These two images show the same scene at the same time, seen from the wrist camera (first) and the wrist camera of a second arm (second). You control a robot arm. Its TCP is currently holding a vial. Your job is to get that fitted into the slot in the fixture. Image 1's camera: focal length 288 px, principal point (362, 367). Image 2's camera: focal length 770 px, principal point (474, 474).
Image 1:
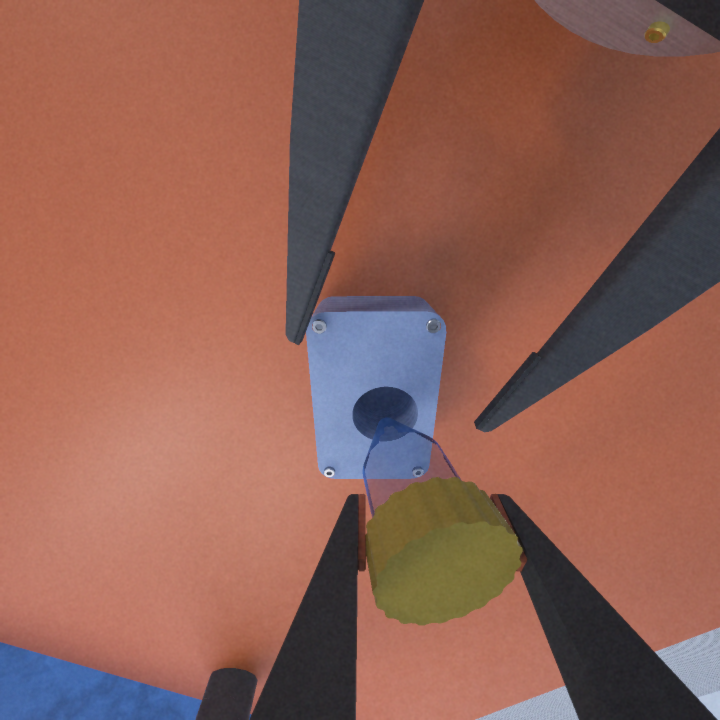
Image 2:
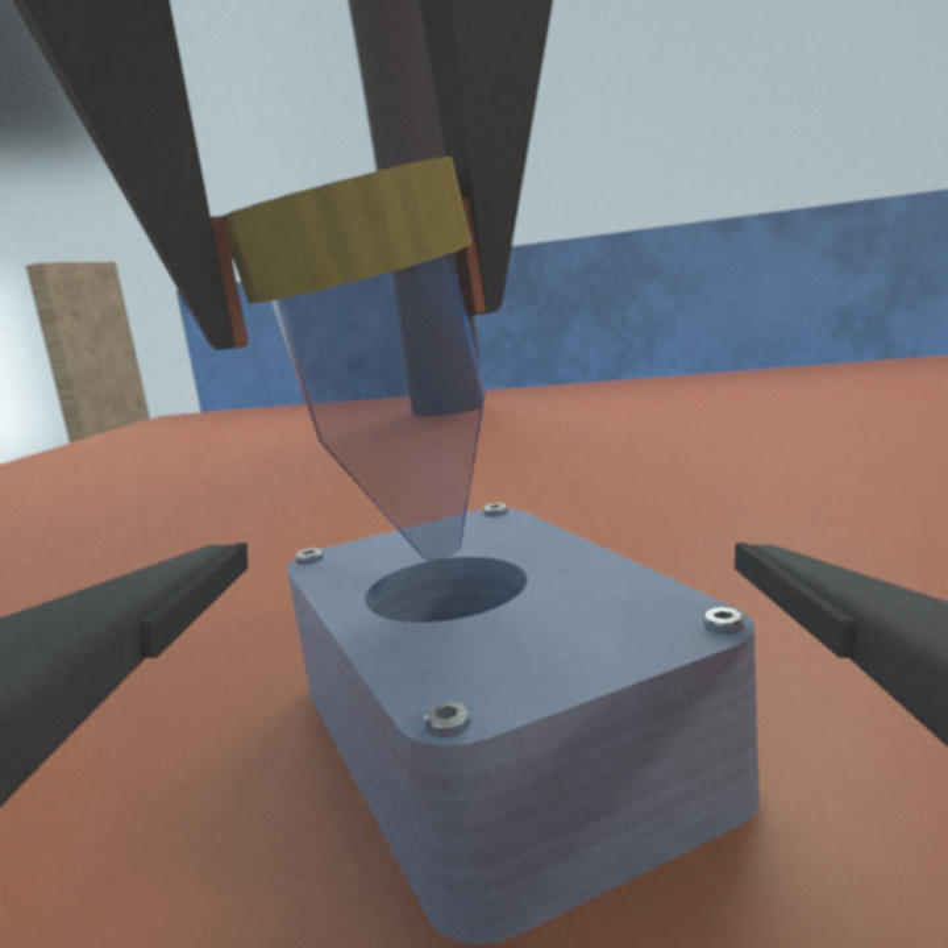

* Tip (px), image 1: (386, 424)
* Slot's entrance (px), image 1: (385, 415)
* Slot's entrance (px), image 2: (445, 586)
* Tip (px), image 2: (441, 550)
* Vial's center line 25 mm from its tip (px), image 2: (403, 419)
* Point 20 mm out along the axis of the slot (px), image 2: (431, 479)
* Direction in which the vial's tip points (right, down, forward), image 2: [0.24, 0.91, 0.33]
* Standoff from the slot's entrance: 0.7 cm
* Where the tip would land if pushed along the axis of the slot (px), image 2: (446, 586)
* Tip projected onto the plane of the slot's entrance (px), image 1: (384, 415)
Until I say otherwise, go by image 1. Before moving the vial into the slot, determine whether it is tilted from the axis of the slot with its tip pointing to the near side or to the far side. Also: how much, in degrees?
1 degree to the far side
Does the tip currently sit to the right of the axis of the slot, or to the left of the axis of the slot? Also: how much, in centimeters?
0.0 cm
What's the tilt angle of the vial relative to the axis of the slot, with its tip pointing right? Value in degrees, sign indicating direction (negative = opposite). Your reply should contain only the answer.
-9
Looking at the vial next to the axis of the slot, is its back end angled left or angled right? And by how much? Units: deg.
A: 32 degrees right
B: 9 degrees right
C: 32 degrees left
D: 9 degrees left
B
